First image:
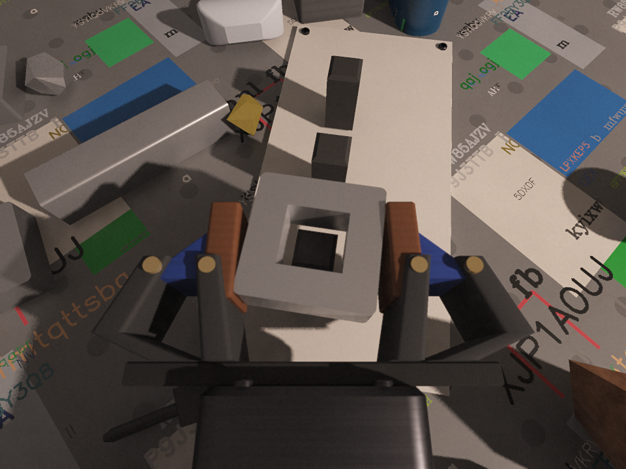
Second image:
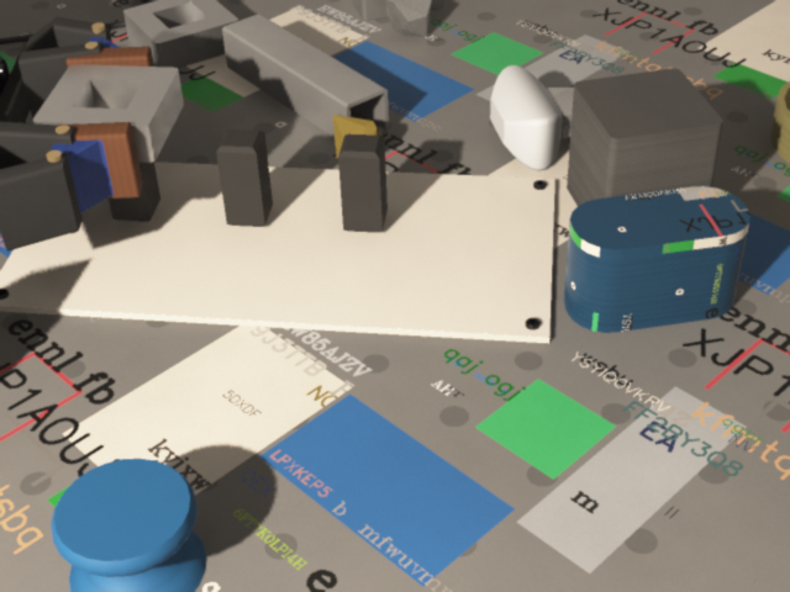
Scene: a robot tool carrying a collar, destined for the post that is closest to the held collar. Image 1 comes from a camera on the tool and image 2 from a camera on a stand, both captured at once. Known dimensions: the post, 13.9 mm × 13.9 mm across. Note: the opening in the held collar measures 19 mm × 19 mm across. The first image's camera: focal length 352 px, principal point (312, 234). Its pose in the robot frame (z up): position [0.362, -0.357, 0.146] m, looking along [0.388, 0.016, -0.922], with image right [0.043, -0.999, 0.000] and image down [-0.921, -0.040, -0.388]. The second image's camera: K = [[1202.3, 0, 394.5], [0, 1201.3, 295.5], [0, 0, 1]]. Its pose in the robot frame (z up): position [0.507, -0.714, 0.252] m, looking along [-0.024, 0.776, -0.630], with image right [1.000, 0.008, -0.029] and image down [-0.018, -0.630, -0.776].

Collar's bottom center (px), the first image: (313, 253)
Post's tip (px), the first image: (315, 248)
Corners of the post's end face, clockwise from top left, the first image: (301, 231), (333, 236), (328, 266), (296, 261)
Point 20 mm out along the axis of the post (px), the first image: (315, 223)
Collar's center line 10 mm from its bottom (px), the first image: (313, 242)
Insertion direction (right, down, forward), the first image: [0.00, 0.39, 0.92]
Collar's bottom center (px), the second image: (115, 130)
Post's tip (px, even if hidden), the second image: (121, 133)
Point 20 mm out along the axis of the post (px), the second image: (111, 82)
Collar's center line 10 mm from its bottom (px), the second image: (109, 104)
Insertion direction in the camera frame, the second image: [0.03, 0.78, 0.63]
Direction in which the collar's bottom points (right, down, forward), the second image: [0.03, 0.78, 0.63]
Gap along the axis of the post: 1.2 mm
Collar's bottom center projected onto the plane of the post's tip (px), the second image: (115, 133)
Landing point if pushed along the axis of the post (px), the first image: (313, 255)
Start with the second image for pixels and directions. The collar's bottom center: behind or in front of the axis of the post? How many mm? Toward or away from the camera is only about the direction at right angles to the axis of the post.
0.9 mm behind
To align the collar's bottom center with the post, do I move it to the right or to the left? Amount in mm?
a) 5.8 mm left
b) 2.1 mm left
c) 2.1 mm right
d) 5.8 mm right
c
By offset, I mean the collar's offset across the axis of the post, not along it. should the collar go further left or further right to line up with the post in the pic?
further right
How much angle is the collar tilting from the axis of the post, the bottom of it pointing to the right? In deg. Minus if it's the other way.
0
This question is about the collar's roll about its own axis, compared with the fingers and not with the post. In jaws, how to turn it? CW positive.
-9°
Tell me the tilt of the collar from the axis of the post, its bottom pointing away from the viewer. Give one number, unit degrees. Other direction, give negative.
0
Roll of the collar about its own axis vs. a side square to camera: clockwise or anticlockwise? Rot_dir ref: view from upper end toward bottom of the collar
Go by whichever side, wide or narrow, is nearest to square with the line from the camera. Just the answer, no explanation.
Clockwise
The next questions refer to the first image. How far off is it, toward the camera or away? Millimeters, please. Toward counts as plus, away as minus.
+2.2 mm
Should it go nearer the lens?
No
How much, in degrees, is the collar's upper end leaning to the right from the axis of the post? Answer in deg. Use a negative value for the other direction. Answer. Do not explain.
0
